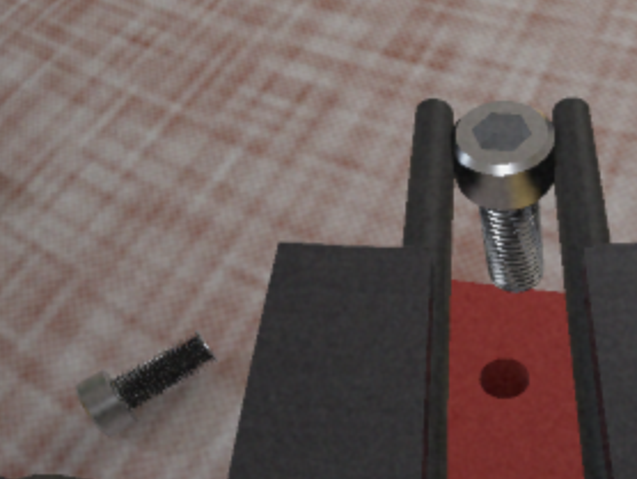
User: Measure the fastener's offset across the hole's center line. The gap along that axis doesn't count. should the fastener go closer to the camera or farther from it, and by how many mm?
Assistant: farther from the camera, 2 mm
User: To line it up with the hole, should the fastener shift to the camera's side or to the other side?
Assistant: the other side
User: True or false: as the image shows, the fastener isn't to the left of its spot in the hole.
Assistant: True
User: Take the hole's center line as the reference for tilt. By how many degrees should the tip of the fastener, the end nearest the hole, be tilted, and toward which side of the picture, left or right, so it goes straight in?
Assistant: 2° to the left
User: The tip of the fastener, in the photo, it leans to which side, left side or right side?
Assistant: right
